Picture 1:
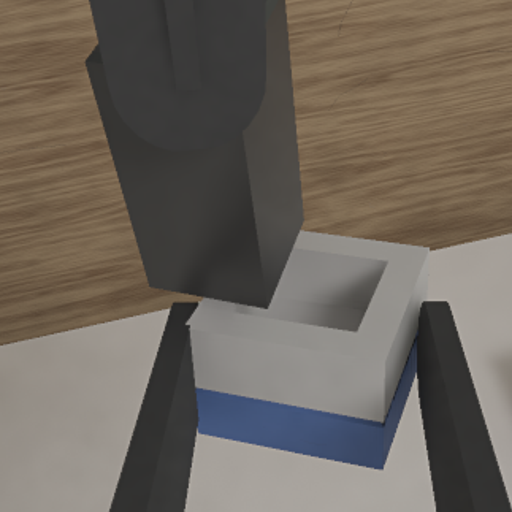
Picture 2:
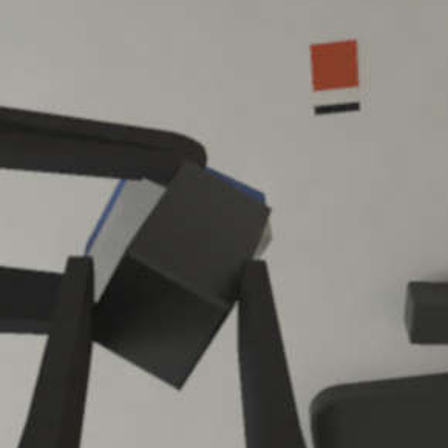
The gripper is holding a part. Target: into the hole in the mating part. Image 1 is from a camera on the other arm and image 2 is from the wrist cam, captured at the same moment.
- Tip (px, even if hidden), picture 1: (229, 257)
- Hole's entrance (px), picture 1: (312, 285)
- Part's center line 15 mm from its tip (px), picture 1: (217, 191)
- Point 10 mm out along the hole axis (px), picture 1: (310, 233)
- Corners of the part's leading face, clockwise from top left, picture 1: (197, 210), (297, 227), (264, 307), (158, 287)
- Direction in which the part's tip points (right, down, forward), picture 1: [0.07, 0.62, 0.78]
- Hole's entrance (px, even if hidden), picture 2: (173, 266)
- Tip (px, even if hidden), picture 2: (208, 220)
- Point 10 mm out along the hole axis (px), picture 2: (172, 289)
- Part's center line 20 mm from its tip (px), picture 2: (186, 260)
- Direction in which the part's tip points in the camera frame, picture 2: [0.23, -0.44, 0.87]
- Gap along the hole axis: 3 mm
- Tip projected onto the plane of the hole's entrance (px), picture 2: (207, 214)
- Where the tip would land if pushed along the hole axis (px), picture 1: (230, 270)
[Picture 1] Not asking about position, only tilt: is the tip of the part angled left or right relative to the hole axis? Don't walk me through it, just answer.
Right
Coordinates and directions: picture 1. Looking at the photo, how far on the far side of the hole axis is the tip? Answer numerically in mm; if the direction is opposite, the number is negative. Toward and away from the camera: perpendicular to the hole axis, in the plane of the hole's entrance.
+6
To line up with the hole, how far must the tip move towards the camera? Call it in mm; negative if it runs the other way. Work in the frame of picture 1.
+6
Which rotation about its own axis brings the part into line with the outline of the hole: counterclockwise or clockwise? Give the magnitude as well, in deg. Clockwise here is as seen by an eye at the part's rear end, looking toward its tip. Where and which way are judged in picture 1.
1 deg clockwise
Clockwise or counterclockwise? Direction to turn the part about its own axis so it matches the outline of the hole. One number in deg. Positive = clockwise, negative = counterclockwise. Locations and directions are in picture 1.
+1
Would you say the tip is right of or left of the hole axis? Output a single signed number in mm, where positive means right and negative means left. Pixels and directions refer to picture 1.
-14
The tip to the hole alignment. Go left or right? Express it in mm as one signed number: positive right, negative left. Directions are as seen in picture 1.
+14
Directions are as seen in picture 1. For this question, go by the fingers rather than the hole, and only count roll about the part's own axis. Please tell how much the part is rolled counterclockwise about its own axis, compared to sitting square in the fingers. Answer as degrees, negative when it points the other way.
-26
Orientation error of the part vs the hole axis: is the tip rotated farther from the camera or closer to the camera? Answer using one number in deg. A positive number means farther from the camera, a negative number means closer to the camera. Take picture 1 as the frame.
+14
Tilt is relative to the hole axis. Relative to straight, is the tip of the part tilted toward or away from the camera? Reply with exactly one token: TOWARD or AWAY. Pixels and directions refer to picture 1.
AWAY
